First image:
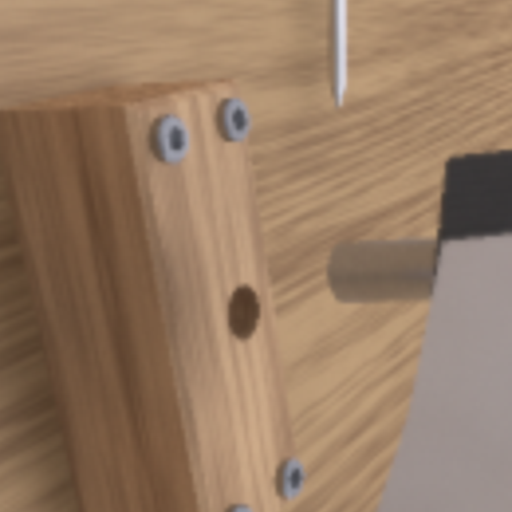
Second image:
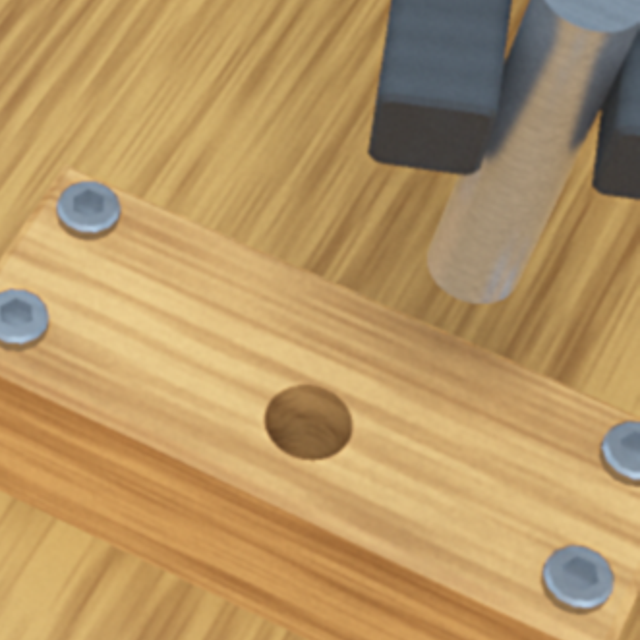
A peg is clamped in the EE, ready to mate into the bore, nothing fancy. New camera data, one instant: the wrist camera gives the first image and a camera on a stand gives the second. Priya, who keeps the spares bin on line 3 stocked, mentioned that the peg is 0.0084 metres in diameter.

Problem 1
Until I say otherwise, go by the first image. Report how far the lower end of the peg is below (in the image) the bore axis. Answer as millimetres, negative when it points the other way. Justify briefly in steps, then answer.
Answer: Tip at (343, 272), bore at (243, 312)
Gap along the axis ≈ 22.8 mm
Pushed straight in, it lands at (203, 270)
Its miss has a component of 41.4 px toward the top of the picture
Scale that way ≈ 6.71 px/mm
Offset = 41.4 / 6.71 = 6.2 mm
Final answer: -6.2

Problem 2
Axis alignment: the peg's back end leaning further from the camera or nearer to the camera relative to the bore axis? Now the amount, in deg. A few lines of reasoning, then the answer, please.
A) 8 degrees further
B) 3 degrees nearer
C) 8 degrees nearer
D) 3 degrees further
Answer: If it were straight, the peg would be seen about 62° from end-on
It's seen about 59° from end-on
Its back end leans 62 - 59 = 3° nearer to the camera, so its tip points further from the camera
Final answer: B

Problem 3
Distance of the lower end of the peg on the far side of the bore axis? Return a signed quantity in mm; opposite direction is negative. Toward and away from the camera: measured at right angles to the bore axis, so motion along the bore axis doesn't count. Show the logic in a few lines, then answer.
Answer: The first image: tip at (343, 272), bore at (243, 312)
The second image: tip at (473, 264), bore at (308, 422)
Let g be the gap along the axis, d the offset away from the first image's camera, and s the offset downward in the first image
s ≈ -6.2 mm
In the first image it looks 13.1 mm out along the axis: 0.83 g + 0.55 d + 0.01 s = 13.1
In the second image it looks 17.1 mm out along the axis: 0.54 g - 0.72 d + 0.44 s = 17.1
Solving: g = 22.8 mm, d = -10.5 mm
Final answer: -10.5

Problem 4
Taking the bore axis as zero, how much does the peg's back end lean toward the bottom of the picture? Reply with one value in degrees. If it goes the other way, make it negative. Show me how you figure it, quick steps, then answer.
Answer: Tip at (343, 272)
10 mm back along its center line: (408, 270)
If it were straight, that would be at (410, 273)
The difference has a component of 3.4 px toward the top of the picture
At about 7.46 px/mm, that's 3.4 / 7.46 = 0.5 mm
Its back end leans asin(0.5 / 10) = 3° that way, so its tip points toward the bottom of the picture
Final answer: -3
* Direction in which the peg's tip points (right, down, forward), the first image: [-0.93, 0.03, 0.38]
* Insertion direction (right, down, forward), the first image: [-0.94, -0.02, 0.34]
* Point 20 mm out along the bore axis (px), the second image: (337, 305)
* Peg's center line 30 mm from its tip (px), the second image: (570, 43)
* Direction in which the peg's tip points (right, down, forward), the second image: [-0.09, 0.55, 0.83]
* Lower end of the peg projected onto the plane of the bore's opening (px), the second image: (429, 400)

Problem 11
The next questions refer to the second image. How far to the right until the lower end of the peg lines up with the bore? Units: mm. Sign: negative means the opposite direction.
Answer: -10.6

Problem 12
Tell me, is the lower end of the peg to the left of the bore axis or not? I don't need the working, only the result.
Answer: No
